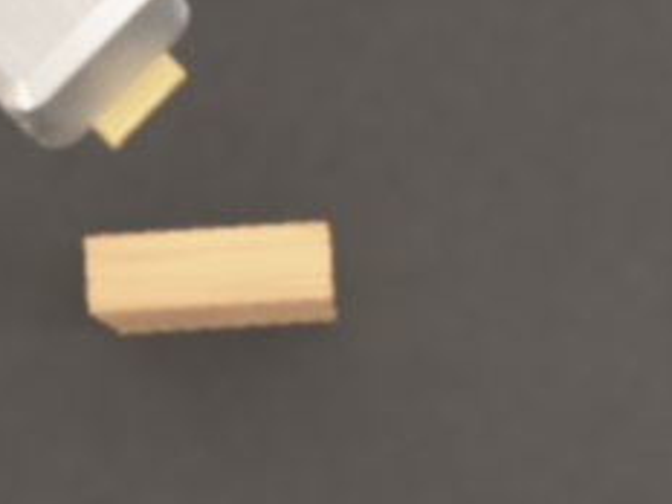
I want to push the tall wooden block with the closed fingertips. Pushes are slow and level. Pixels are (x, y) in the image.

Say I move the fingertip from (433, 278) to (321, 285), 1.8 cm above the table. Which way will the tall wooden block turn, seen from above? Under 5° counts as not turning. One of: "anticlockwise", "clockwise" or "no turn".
no turn

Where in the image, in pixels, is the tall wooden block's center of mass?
(217, 281)
